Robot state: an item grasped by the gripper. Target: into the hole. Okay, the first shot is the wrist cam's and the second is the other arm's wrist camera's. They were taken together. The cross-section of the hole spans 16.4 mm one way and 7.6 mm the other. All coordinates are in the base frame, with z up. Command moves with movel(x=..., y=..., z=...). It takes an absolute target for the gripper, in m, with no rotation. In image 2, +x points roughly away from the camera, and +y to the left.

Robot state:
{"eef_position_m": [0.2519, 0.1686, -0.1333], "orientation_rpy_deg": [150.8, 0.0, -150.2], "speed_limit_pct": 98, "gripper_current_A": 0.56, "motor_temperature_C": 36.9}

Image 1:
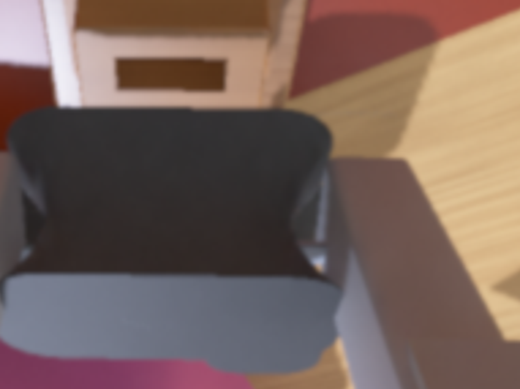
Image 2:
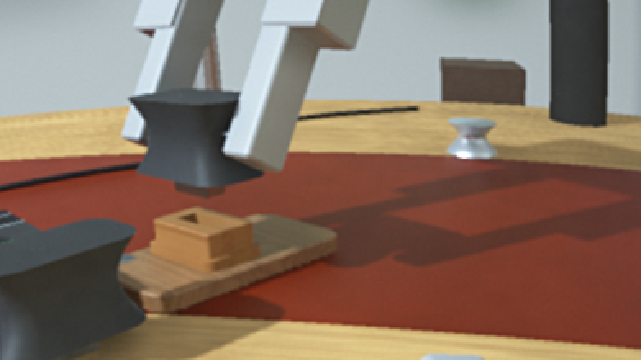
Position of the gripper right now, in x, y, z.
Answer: [0.2519, 0.1686, -0.1333]
